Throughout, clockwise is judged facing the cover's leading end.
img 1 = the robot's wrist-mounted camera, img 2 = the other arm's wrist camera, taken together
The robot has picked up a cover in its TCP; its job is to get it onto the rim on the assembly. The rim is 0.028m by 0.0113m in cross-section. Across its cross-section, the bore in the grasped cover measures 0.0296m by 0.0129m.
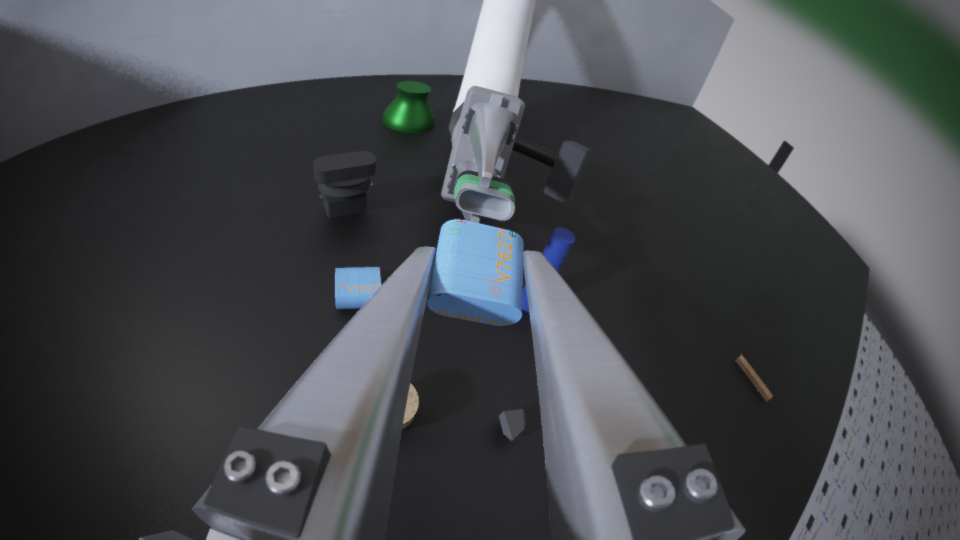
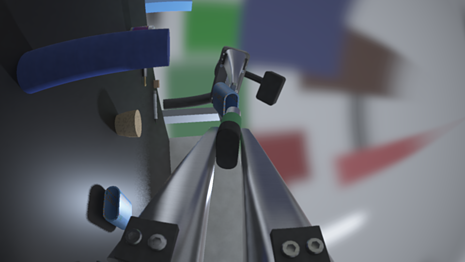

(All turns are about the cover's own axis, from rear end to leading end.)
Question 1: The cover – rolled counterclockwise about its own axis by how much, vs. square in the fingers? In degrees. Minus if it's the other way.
13
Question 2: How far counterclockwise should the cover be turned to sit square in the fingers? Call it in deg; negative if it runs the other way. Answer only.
-13
